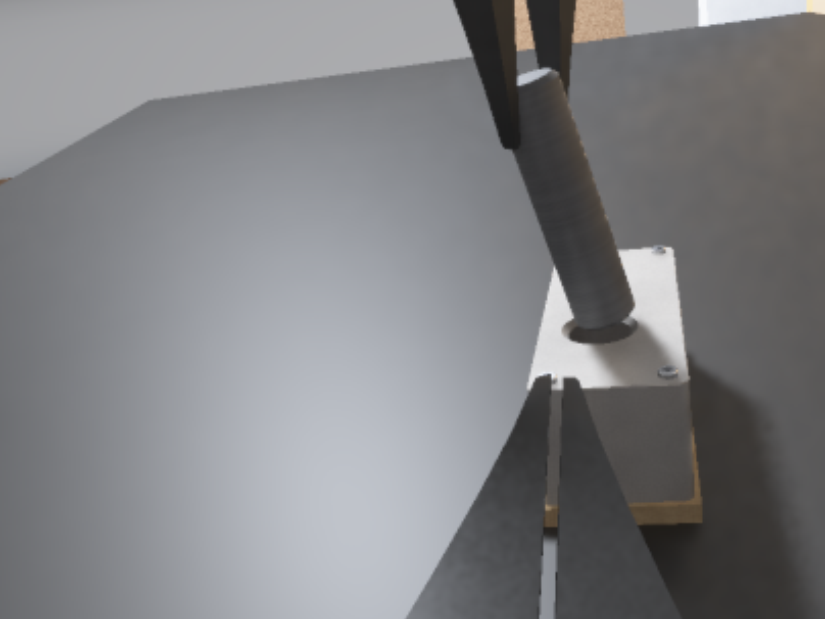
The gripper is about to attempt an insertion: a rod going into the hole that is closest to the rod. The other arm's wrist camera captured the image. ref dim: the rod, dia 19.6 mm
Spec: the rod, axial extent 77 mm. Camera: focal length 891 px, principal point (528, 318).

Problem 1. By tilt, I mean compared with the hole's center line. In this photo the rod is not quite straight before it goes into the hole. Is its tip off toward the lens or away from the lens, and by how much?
Away from the lens, 2°

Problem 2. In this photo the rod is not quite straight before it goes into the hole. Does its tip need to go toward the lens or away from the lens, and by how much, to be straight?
Toward the lens, 2°

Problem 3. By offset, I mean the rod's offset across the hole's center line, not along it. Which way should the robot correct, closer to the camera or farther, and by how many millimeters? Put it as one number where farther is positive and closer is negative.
-3.3 mm

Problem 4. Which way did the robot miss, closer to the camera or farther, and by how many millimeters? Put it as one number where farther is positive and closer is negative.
+3.3 mm

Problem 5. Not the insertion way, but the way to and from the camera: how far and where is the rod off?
3.3 mm too far from the camera

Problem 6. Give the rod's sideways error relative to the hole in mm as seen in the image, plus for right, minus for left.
+2.5 mm

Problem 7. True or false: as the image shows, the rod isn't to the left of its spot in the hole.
True

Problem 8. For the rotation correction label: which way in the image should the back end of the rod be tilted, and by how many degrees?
Right, 13°
